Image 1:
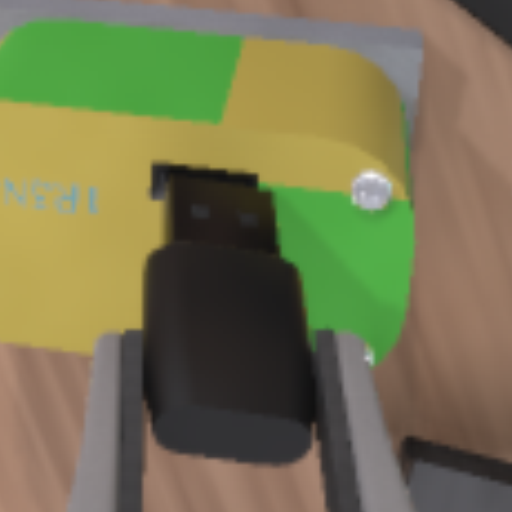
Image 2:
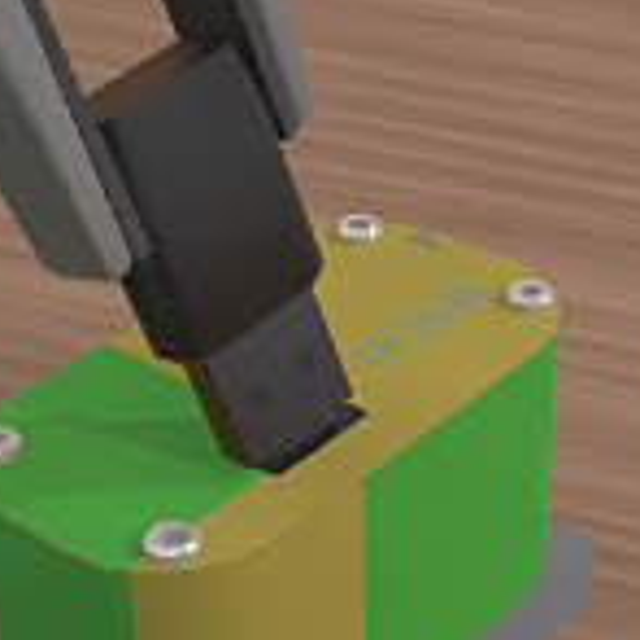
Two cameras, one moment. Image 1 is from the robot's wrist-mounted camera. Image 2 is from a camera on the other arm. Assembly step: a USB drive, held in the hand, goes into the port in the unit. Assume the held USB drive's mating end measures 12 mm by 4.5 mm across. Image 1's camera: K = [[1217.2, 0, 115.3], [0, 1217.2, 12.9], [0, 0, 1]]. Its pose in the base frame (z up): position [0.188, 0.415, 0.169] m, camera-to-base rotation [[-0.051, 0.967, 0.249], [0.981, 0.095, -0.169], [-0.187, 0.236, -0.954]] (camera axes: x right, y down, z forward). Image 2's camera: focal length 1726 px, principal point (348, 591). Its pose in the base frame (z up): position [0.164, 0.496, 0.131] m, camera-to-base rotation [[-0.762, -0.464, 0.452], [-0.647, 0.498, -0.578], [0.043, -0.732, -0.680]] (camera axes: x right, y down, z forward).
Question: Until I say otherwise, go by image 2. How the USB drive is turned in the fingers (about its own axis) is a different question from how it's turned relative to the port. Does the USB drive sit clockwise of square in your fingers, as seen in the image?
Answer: Yes
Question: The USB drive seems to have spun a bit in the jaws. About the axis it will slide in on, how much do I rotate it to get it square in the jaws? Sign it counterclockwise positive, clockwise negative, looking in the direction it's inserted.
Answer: 12°
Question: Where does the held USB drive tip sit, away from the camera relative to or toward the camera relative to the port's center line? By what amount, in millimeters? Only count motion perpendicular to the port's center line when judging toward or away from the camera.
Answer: Toward, 1 mm
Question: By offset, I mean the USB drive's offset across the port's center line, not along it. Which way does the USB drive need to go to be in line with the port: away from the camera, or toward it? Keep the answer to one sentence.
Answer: It needs to go away from the camera.
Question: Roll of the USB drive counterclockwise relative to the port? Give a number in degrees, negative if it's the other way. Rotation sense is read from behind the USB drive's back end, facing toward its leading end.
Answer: -10
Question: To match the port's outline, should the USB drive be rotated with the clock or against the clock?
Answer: against
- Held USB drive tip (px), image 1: (217, 195)
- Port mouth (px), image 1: (203, 187)
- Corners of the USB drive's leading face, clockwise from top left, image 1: (170, 172), (273, 189), (263, 217), (162, 201)
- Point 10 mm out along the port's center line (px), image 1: (192, 228)
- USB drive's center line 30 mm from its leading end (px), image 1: (231, 412)
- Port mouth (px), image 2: (303, 434)
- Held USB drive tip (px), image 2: (289, 427)
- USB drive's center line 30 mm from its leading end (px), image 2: (157, 111)
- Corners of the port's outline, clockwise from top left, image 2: (234, 456), (328, 393), (370, 413), (277, 477)
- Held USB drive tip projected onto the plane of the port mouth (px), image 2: (290, 443)
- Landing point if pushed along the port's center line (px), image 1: (219, 188)
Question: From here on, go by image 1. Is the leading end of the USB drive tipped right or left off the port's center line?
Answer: Left
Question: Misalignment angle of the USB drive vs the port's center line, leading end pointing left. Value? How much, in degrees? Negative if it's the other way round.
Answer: 12
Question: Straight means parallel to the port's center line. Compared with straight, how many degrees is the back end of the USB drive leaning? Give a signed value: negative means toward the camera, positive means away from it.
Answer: +13°
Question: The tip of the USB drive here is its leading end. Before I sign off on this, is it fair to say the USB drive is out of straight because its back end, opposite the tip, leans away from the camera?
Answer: Yes
